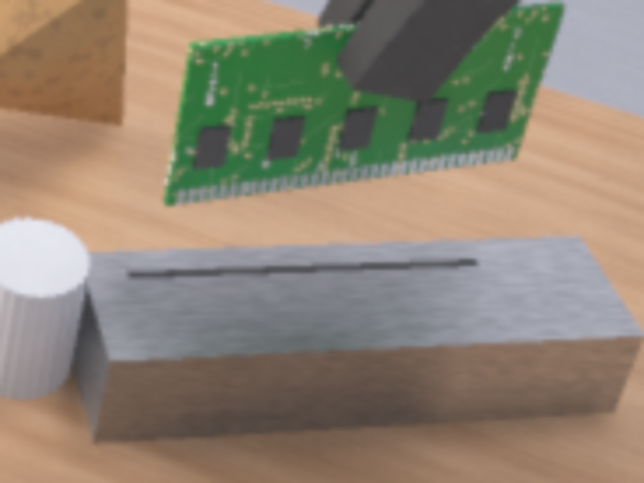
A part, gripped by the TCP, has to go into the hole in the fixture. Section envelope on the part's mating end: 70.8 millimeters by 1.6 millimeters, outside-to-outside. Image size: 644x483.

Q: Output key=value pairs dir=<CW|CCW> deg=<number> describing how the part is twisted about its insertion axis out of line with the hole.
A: dir=CCW deg=3.3
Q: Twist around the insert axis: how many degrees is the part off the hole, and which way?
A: 3.3°, counterclockwise
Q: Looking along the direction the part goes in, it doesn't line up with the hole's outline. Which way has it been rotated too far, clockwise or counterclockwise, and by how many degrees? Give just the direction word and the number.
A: counterclockwise 3.3
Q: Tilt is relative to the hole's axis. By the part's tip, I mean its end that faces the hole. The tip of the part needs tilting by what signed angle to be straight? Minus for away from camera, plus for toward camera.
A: +7.8°
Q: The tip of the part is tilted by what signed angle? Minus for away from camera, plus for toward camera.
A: -7.8°
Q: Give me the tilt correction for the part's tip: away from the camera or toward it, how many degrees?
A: Toward the camera, 7.8°
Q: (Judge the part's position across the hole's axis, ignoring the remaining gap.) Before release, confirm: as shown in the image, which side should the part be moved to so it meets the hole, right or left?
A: Left
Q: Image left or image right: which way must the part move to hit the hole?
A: Image left
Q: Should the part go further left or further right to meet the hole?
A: left
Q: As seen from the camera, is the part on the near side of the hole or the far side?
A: far
